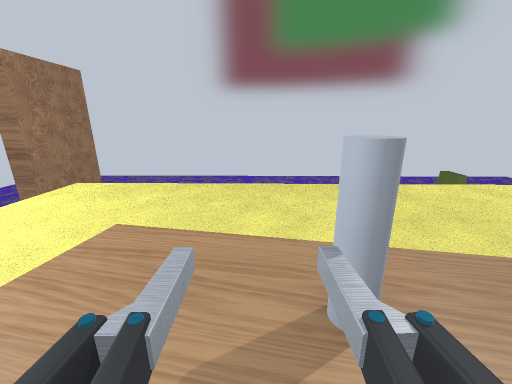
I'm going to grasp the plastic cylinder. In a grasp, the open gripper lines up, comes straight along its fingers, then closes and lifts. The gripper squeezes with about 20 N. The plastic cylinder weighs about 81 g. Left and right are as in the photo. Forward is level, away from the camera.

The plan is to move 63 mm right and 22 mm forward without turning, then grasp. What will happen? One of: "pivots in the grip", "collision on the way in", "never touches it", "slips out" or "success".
success

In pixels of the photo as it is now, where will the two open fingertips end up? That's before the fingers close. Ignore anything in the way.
[307, 238] and [413, 238]

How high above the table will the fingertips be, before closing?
59 mm

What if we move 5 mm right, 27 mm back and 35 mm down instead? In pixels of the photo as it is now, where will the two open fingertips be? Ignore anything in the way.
[197, 362] and [339, 360]

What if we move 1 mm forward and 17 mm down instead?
[197, 285] and [315, 284]

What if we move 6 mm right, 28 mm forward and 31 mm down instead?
[217, 277] and [313, 276]

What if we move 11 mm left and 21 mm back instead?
[157, 285] and [305, 284]

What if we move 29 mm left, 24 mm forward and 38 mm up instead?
[148, 177] and [260, 176]

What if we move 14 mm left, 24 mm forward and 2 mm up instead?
[180, 233] and [285, 233]

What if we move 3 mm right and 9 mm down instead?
[201, 273] and [322, 272]
